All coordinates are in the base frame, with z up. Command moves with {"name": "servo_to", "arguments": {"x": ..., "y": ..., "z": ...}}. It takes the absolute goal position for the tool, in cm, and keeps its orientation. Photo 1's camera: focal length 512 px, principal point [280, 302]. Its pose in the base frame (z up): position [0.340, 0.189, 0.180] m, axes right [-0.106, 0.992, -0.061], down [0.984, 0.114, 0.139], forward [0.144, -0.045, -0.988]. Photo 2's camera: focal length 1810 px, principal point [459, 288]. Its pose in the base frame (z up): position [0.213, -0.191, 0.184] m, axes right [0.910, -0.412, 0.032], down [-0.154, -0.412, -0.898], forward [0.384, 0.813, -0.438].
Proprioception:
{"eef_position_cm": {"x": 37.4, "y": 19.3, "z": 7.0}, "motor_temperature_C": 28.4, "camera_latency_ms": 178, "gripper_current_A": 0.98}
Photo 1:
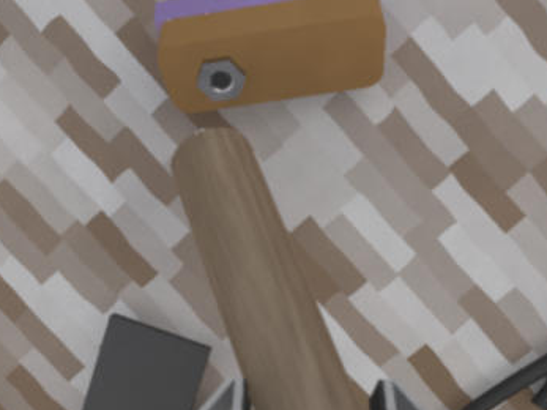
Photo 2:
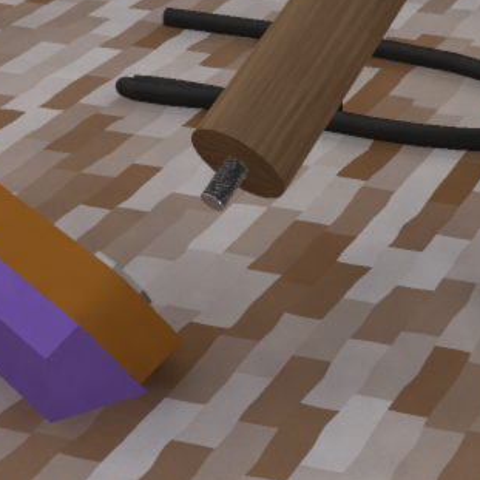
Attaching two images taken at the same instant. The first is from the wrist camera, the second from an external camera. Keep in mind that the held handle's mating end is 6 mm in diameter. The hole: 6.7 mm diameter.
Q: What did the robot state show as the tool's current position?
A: {"x": 37.4, "y": 19.3, "z": 7.0}
